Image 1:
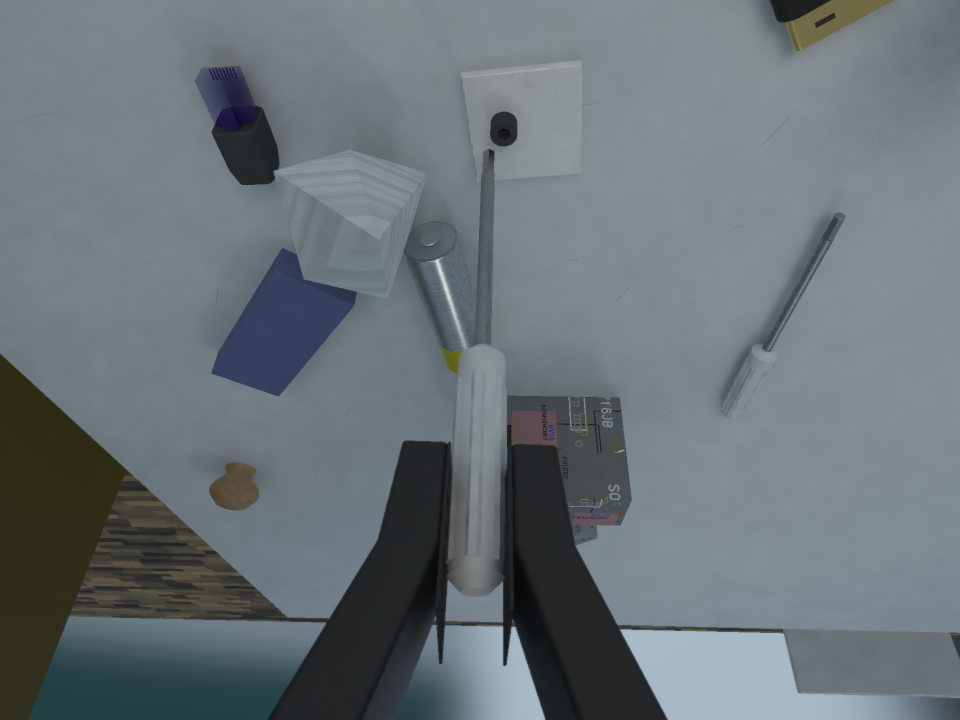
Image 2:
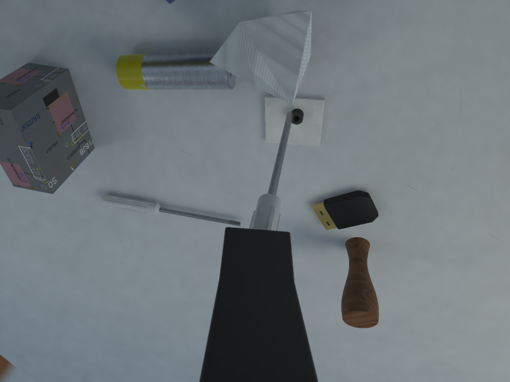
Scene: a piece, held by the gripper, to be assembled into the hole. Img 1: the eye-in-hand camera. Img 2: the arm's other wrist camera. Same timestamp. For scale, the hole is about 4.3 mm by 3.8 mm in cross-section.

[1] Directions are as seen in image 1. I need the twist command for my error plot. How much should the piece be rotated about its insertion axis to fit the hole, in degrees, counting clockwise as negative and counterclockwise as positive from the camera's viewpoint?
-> 8°

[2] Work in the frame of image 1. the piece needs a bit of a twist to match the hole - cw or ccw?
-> ccw

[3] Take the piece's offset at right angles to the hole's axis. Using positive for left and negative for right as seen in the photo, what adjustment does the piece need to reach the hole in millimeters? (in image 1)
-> -4.4 mm

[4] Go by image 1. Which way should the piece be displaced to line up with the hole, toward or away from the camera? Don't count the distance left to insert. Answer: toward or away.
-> toward

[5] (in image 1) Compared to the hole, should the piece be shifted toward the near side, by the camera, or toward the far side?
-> Toward the near side, 4.4 mm.
